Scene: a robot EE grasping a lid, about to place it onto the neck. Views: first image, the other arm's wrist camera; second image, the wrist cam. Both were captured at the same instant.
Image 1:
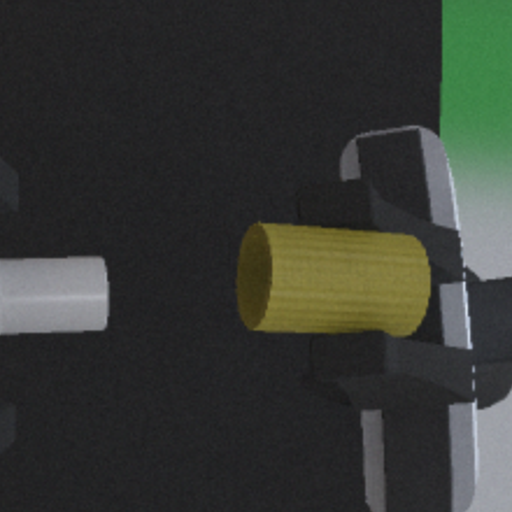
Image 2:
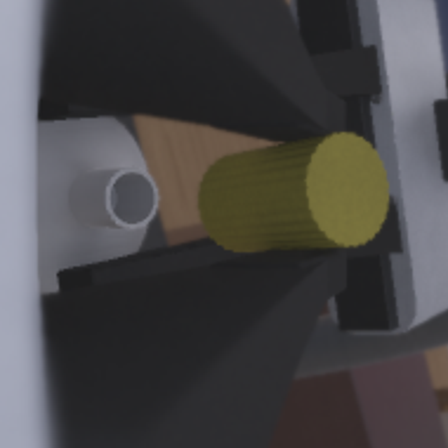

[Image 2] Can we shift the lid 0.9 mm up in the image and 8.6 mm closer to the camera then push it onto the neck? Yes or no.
No. Swing the lid's rear end 4 degrees down in the image, pivoting on its leading end. Then make that move, and slide it straight on.
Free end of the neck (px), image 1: (102, 293)
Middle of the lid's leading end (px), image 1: (253, 276)
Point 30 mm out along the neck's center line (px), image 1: (266, 288)
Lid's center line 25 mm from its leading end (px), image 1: (383, 284)
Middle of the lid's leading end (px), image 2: (238, 202)
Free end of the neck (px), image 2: (132, 198)
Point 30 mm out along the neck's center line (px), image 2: (217, 197)
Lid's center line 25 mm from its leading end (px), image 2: (330, 191)
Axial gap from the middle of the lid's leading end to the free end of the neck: 24.6 mm
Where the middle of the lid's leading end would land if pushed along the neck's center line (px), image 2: (168, 202)
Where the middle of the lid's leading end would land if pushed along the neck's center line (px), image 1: (110, 280)
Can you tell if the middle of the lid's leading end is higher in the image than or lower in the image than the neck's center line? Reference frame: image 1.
Higher
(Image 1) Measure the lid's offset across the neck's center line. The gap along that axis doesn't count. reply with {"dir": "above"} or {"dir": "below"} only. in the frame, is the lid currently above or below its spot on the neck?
{"dir": "above"}
